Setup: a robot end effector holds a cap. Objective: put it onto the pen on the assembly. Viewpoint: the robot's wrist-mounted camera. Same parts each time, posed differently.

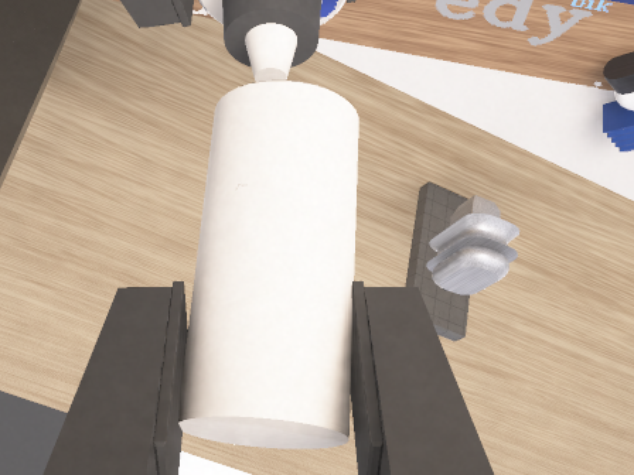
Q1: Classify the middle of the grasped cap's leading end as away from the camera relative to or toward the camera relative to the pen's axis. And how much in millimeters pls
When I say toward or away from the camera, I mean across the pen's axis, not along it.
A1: 0 mm
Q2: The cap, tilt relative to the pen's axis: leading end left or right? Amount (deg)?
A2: Right, 4 degrees
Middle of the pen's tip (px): (270, 77)
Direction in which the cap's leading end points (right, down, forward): [0.08, -0.88, 0.47]

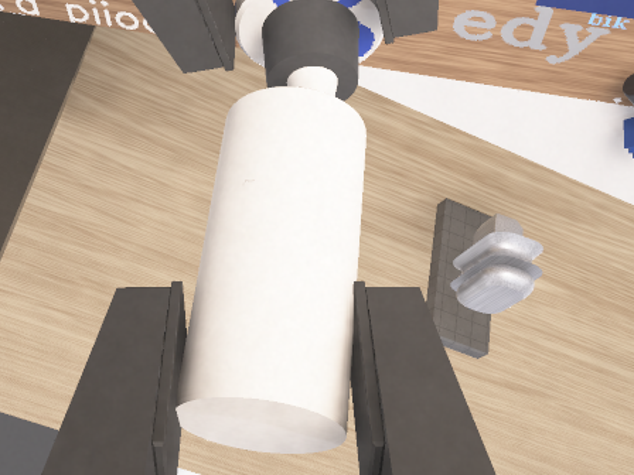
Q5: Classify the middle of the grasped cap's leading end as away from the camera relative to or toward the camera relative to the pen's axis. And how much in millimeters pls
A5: Toward, 3 mm
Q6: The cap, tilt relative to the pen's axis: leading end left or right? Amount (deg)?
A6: Right, 7 degrees
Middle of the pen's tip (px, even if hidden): (313, 119)
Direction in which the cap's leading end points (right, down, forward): [0.12, -0.81, 0.57]

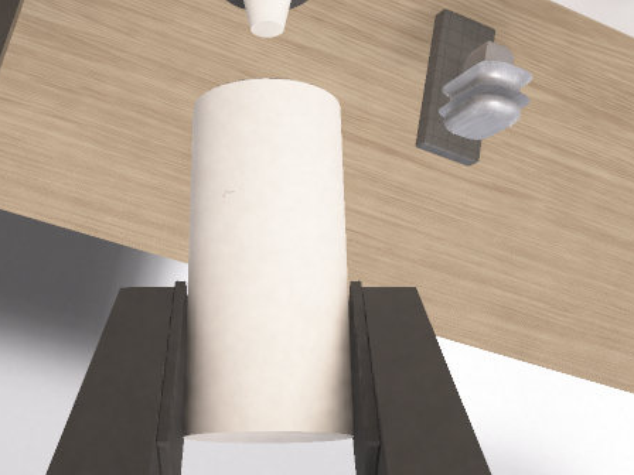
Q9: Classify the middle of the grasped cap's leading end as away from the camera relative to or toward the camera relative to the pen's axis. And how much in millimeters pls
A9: 0 mm
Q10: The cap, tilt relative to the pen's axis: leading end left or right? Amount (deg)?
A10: 0 degrees
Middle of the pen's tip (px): (267, 29)
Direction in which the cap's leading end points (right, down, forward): [0.00, -0.92, 0.39]

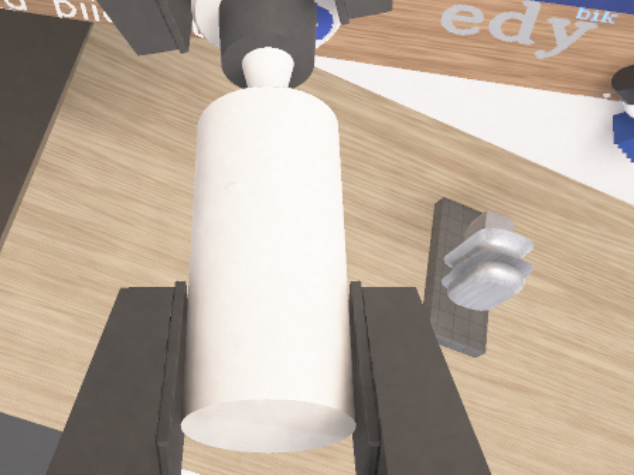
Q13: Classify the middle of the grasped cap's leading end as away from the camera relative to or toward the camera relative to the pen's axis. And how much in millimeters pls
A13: 0 mm
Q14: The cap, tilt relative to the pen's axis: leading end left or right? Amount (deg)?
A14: 0 degrees
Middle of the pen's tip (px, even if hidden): (267, 101)
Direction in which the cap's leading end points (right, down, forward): [0.00, -0.81, 0.58]

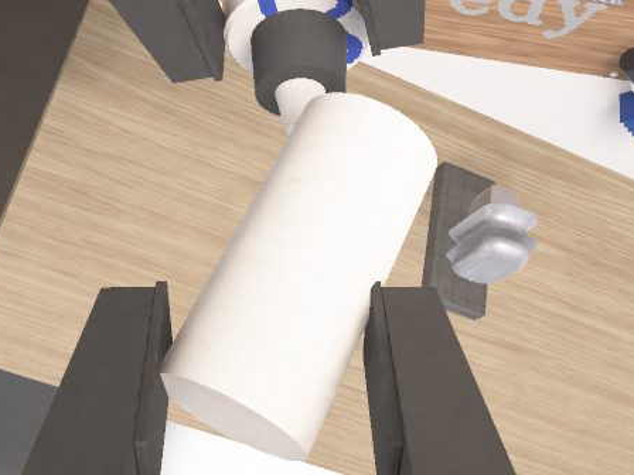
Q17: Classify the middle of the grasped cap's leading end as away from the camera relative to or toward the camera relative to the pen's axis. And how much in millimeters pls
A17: Toward, 6 mm
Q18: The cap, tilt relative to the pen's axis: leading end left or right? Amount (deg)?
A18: Right, 26 degrees
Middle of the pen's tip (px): (301, 131)
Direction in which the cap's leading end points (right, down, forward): [0.44, -0.76, 0.47]

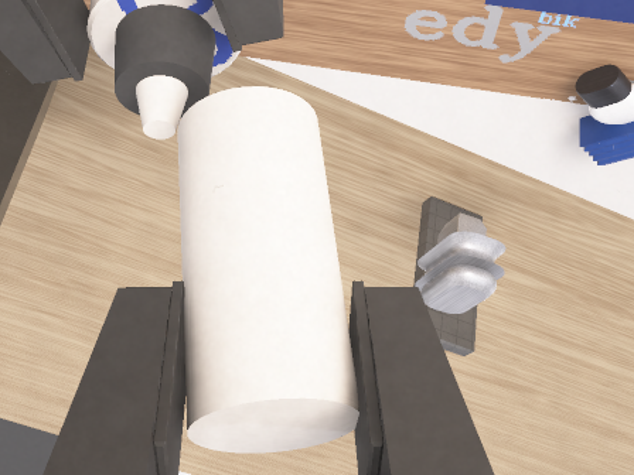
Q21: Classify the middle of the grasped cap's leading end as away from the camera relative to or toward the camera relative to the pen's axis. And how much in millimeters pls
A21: Toward, 2 mm
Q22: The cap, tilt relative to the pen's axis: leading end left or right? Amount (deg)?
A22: Left, 4 degrees
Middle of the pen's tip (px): (159, 130)
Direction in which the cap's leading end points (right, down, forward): [-0.08, -0.81, 0.57]

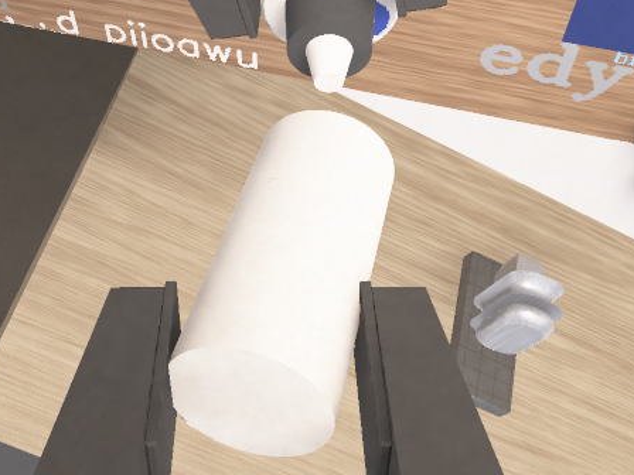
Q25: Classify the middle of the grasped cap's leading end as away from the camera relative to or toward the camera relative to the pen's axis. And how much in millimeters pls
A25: 0 mm
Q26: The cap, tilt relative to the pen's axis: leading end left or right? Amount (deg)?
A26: Right, 11 degrees
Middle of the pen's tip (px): (328, 82)
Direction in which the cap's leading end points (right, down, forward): [0.27, -0.62, 0.74]

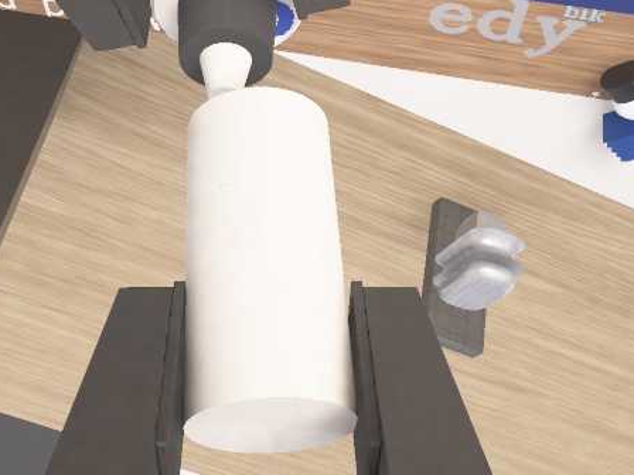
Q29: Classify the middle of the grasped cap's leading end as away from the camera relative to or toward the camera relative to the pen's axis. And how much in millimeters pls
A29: Away, 1 mm
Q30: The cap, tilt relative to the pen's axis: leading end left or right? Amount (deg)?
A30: Left, 2 degrees
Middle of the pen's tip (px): (224, 97)
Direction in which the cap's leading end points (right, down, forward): [-0.04, -0.81, 0.59]
